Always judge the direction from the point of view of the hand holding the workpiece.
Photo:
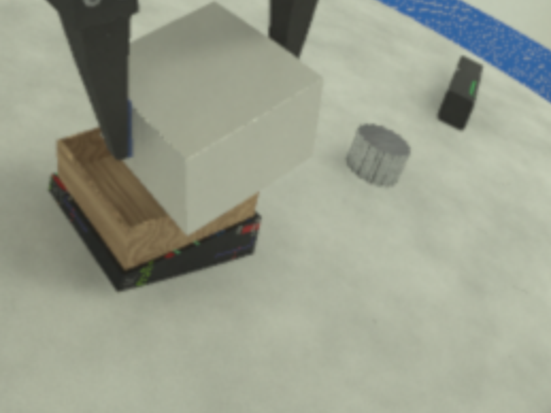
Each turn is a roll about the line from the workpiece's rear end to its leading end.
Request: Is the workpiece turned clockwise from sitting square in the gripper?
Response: No
